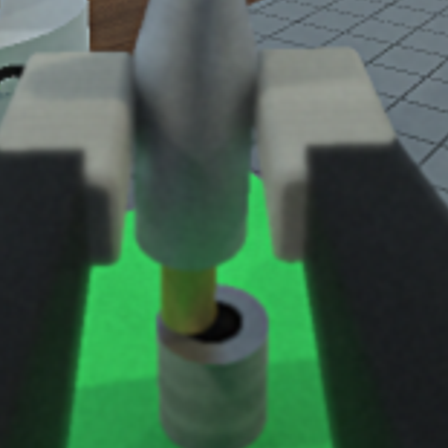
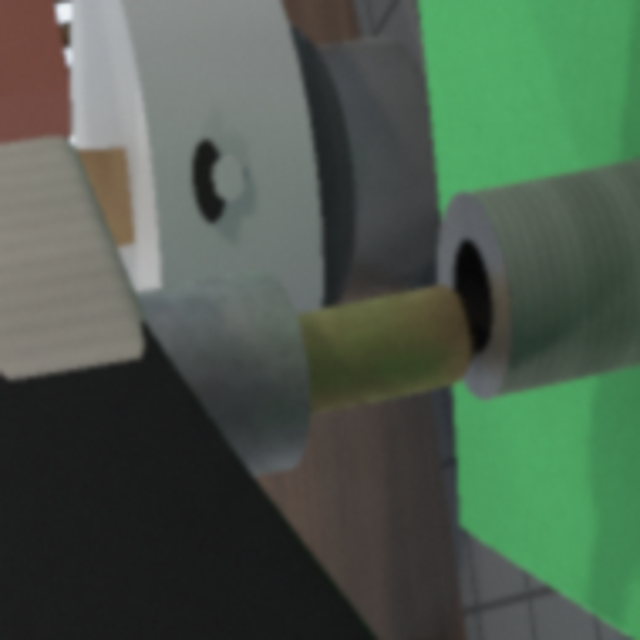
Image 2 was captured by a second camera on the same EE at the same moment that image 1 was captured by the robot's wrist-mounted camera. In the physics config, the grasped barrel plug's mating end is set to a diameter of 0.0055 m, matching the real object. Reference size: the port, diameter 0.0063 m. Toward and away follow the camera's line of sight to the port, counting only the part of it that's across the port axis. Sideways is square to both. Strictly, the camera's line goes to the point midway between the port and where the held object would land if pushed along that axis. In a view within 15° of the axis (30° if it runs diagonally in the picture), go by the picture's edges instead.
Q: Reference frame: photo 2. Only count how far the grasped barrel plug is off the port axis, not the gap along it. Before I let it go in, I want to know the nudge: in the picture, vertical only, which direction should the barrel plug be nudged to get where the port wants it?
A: Up

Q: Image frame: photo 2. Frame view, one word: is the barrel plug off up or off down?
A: down
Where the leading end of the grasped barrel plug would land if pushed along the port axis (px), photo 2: (467, 330)
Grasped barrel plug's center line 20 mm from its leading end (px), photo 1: (193, 150)
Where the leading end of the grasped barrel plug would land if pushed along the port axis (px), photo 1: (187, 321)
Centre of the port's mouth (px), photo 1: (212, 321)

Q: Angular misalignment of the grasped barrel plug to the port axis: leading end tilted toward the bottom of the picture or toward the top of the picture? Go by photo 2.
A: Up

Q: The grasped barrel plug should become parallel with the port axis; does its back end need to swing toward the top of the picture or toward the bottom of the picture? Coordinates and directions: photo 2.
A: Up
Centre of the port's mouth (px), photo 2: (473, 295)
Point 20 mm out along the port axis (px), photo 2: (110, 353)

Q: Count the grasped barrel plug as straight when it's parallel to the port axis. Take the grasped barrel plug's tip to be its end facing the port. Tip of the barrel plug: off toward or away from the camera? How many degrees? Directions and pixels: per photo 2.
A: Away, 5°

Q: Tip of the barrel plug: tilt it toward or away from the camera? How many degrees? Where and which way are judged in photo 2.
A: Toward, 5°
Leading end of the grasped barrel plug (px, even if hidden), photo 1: (187, 318)
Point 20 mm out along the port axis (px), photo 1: (210, 143)

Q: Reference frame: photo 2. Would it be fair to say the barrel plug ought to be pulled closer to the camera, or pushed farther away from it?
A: pulled
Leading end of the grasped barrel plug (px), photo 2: (461, 331)
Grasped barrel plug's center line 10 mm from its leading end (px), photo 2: (292, 366)
